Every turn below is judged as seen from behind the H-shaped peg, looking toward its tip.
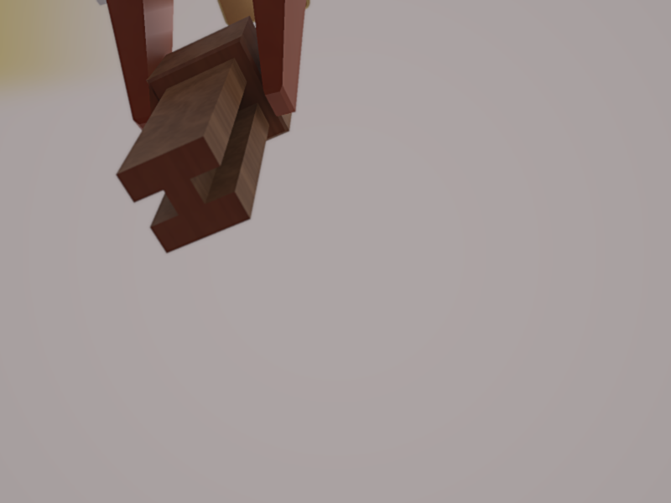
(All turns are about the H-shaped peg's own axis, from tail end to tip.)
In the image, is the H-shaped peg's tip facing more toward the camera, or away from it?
toward

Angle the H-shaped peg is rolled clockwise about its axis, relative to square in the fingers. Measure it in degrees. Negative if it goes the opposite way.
10
